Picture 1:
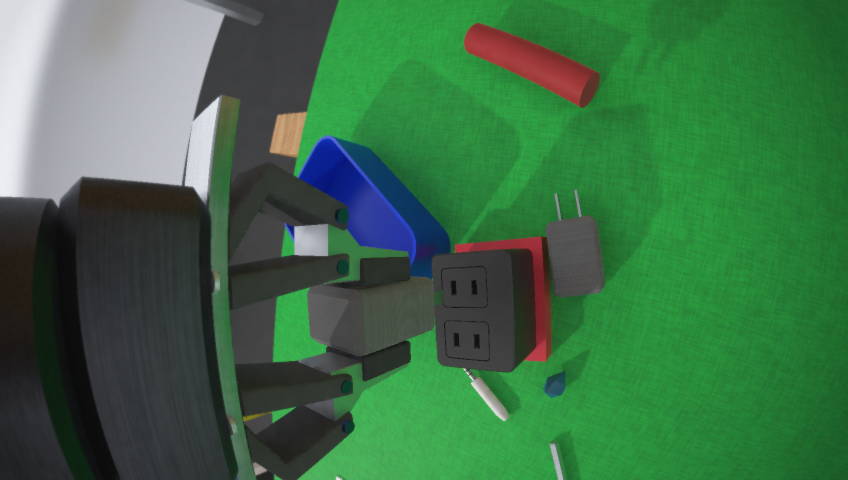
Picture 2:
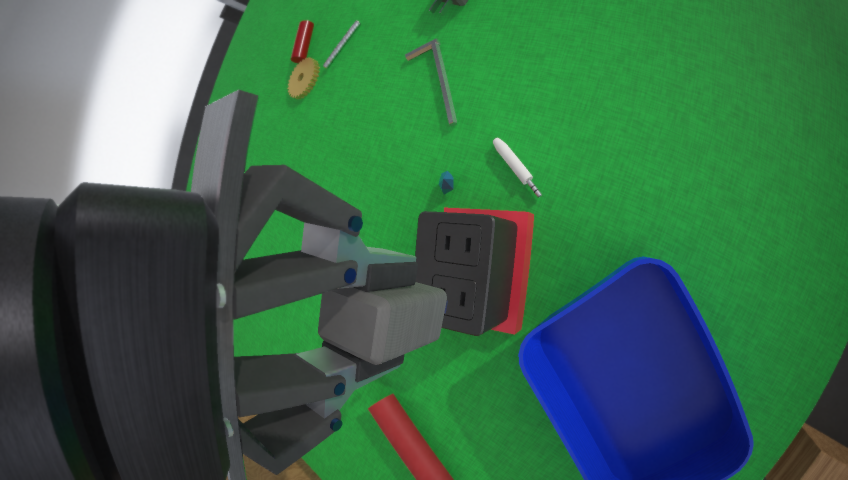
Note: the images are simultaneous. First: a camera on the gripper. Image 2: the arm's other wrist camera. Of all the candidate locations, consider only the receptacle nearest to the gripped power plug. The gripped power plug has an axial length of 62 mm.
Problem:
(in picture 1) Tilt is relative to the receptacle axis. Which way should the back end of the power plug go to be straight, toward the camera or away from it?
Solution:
Toward the camera, by 2.9°.
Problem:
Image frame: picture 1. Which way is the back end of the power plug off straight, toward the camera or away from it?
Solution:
Away from the camera, by 2.9°.
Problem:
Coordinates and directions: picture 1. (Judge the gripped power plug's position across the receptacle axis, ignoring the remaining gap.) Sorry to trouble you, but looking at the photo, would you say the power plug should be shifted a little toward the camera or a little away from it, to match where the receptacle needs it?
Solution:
toward
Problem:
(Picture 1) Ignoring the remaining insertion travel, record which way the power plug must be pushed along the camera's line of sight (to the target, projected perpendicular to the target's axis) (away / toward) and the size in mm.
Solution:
Toward, 3.9 mm
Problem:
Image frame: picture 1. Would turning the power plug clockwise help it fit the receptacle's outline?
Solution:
No.
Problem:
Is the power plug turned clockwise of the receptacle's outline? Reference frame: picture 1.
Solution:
Yes.
